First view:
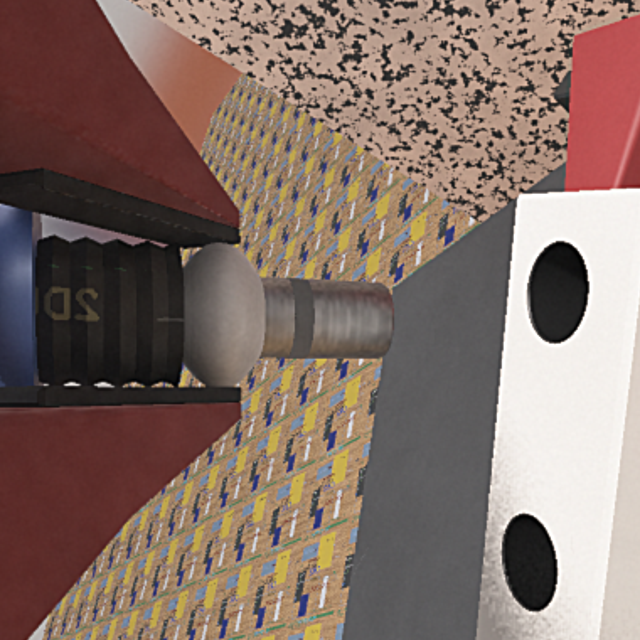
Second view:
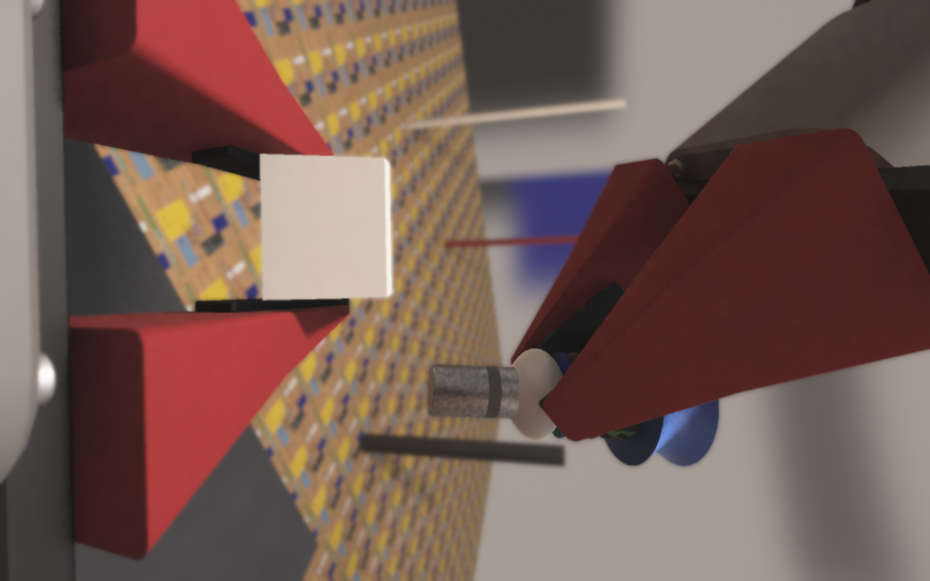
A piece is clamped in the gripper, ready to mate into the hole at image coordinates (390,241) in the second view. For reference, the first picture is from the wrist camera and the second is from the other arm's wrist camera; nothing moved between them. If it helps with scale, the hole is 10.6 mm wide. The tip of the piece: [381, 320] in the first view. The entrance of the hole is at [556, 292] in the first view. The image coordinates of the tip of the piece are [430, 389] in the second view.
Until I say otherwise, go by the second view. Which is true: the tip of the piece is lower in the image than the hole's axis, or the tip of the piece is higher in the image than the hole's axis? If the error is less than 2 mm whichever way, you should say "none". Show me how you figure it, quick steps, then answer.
Tip at [430, 389], hole at [390, 241]
Gap along the axis ≈ 7.1 mm
Pushed straight in, it lands at [393, 391]
Its miss has a component of 150.2 px down in the image
Scale that way ≈ 5.36 px/mm
Offset = 150.2 / 5.36 = 28.0 mm
So: Lower
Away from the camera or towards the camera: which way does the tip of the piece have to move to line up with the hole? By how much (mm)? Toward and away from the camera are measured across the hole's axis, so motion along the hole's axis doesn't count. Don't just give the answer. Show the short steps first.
The second view: tip at [430, 389], hole at [390, 241]
The first view: tip at [381, 320], hole at [556, 292]
Let g be the gap along the axis, d the offset away from the second view's camera, and s the offset downward in the second view
s ≈ 28.0 mm
In the second view it looks 7.1 mm out along the axis: 1.0 g = 7.1
In the first view it looks 5.3 mm across the axis (down is positive): 0.99 d - 0.1 s = 5.3
Solving: g = 7.1 mm, d = 8.2 mm
So: 8.2 mm towards
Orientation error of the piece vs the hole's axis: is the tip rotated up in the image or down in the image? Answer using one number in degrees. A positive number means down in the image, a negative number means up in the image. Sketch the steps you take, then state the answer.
Tip at [430, 389]
20 mm back along its center line: [528, 393]
If it were straight, that would be at [528, 384]
The difference has a component of 8.6 px down in the image
At about 4.97 px/mm, that's 8.6 / 4.97 = 1.7 mm
Its back end leans asin(1.7 / 20) = 5° that way, so its tip points up in the image
So: -5
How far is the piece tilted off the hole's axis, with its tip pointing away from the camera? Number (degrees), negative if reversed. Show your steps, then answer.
Tip at [430, 389]
20 mm back along its center line: [528, 393]
If it were straight, that would be at [528, 384]
The difference has a component of 0.8 px away from the camera
At about 1.61 px/mm, that's 0.8 / 1.61 = 0.5 mm
Its back end leans asin(0.5 / 20) = 1° that way, so its tip points towards the camera
So: -1
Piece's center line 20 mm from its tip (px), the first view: [230, 316]
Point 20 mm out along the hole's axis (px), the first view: [387, 281]
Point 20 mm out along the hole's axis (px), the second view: [499, 241]
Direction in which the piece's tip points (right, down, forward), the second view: [-0.98, -0.07, -0.18]
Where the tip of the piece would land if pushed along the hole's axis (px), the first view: [428, 322]
